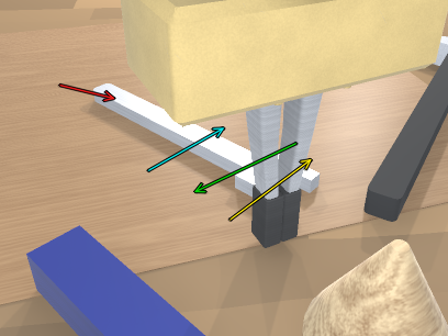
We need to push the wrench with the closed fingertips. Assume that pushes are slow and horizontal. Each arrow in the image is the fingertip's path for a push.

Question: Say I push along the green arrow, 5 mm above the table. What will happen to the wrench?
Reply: It slides, and turns clockwise by about 35° (seen from above).
